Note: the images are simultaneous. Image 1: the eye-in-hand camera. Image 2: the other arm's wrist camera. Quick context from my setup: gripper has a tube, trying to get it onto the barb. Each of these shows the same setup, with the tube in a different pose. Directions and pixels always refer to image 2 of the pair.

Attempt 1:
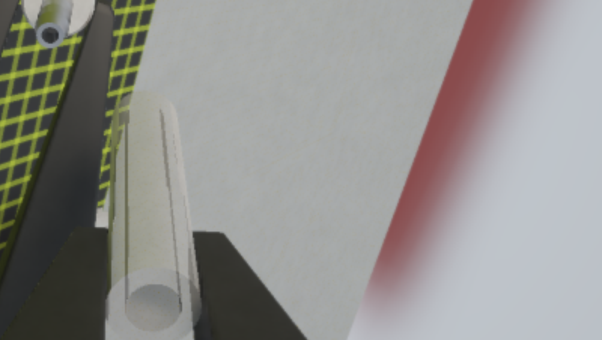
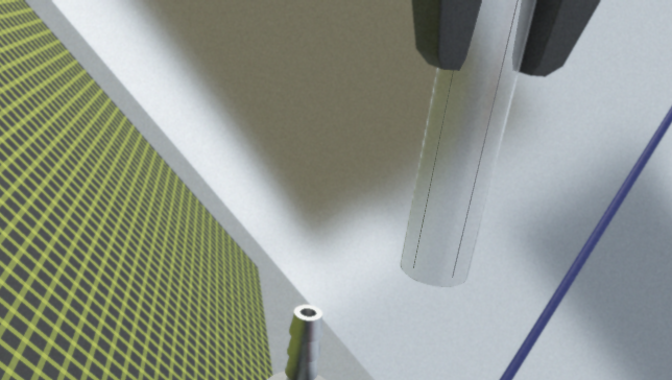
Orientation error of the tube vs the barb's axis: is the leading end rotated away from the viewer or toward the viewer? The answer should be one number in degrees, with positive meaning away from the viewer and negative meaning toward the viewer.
0

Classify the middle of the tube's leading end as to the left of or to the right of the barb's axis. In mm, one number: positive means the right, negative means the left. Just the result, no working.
19.1

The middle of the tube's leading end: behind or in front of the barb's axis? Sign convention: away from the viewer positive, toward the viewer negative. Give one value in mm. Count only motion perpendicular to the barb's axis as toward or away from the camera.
-0.6
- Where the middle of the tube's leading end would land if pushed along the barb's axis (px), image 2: [419, 334]

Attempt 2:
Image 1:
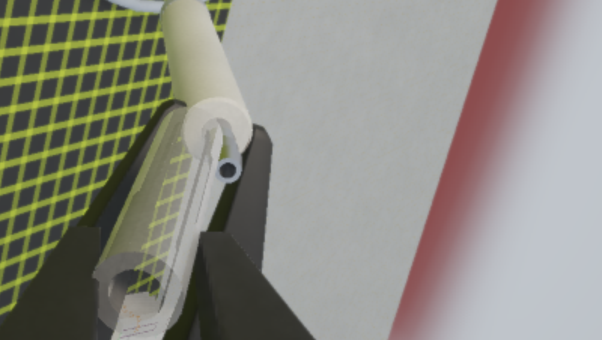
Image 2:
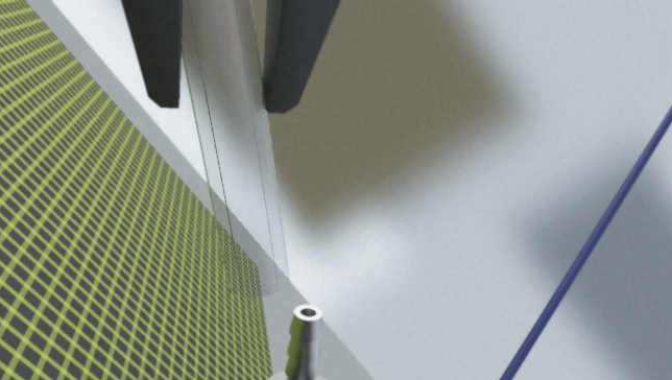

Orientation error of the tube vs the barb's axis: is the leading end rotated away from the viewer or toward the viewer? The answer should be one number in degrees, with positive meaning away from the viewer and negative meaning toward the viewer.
4

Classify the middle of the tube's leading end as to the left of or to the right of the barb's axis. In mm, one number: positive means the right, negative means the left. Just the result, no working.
-9.0

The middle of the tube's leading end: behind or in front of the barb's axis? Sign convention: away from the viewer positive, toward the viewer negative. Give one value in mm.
4.6
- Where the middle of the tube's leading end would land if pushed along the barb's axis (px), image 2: [258, 294]

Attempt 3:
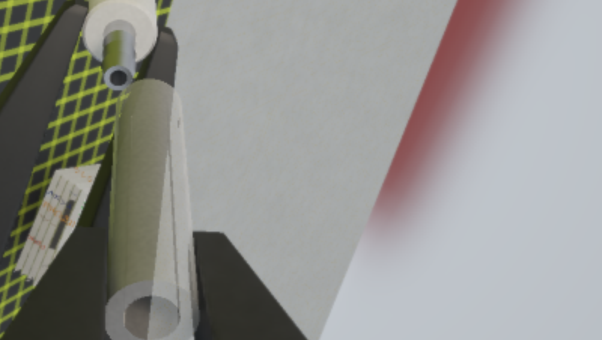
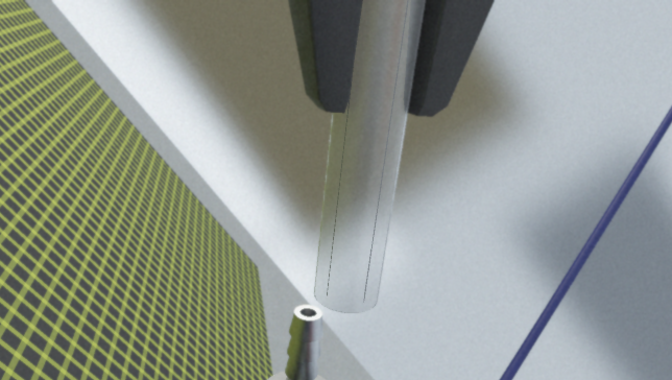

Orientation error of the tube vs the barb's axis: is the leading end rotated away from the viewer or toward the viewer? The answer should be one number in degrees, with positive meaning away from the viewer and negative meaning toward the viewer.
0

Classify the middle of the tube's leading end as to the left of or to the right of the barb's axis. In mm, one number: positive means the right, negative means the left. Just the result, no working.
5.9

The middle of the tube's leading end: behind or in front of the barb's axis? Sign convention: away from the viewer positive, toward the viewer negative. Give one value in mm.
-0.5
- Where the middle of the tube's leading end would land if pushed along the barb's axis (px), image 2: [342, 318]
